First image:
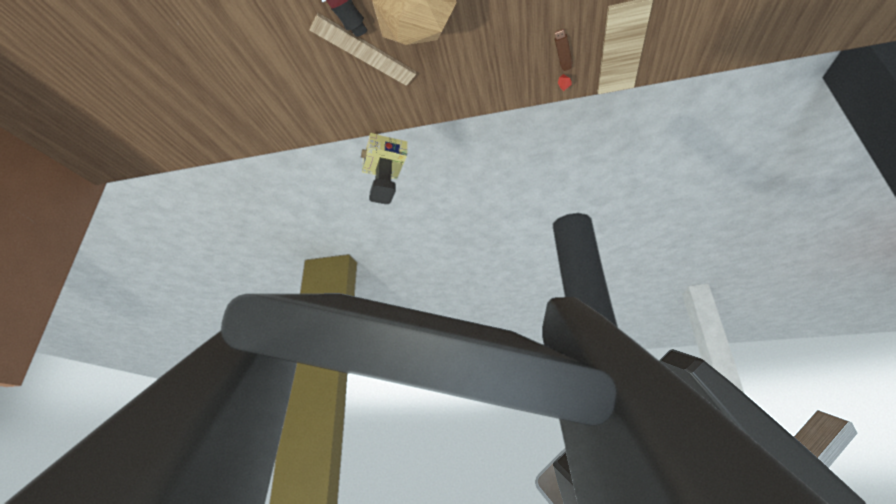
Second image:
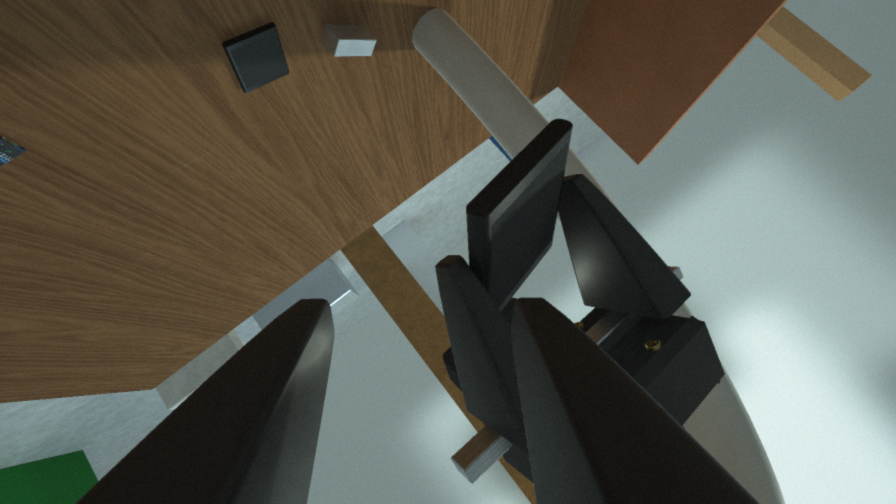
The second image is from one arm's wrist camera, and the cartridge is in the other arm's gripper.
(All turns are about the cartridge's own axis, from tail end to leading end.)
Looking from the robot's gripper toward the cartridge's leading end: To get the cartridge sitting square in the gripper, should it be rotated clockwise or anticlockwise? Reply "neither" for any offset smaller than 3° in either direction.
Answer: Anticlockwise

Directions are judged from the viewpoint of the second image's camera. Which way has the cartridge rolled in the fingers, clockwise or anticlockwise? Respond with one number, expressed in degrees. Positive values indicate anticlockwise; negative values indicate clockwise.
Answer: 13

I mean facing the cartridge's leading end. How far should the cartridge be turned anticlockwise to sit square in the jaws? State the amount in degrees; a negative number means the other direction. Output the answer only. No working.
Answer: -13

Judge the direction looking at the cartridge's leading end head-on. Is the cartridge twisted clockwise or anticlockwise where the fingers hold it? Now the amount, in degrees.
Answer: Anticlockwise, 13°
